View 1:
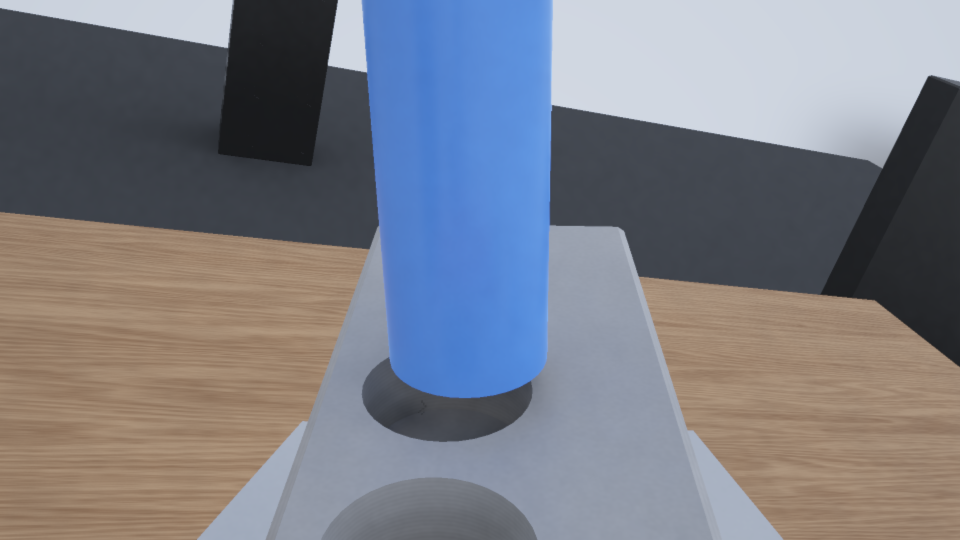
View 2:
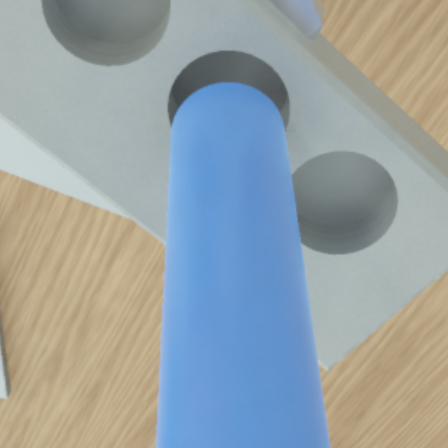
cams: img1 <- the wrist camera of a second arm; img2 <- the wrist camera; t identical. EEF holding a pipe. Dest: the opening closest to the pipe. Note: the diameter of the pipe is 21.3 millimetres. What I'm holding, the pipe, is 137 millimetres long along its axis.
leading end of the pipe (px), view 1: [468, 353]
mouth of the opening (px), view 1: [447, 387]
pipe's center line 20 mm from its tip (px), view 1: [464, 215]
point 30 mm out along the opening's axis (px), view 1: [444, 178]
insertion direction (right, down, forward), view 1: [-0.01, 0.89, 0.45]
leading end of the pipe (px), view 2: [228, 136]
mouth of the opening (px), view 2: [228, 109]
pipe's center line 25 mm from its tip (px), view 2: [231, 198]
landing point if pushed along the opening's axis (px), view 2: [228, 127]
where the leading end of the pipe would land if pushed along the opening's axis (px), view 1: [468, 378]
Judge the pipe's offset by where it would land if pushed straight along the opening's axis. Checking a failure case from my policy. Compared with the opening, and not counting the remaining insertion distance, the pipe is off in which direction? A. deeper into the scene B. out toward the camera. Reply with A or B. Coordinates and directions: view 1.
A
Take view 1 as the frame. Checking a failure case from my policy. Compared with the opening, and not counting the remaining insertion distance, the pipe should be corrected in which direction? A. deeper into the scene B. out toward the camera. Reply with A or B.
B
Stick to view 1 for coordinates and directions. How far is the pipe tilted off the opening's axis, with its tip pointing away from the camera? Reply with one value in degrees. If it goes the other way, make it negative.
-2
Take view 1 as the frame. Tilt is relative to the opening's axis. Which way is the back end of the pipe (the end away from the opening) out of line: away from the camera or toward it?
Away from the camera
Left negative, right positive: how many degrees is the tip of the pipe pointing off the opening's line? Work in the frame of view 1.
2°
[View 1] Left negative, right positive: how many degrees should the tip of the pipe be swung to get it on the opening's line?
-2°
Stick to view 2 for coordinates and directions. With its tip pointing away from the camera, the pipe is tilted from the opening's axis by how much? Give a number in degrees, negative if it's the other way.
0
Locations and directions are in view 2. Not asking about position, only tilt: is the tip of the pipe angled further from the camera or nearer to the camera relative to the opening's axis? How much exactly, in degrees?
0°
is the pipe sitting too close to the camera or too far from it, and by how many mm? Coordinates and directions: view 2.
too far from the camera, 3.6 mm
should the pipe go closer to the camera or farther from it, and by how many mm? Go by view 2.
closer to the camera, 3.6 mm
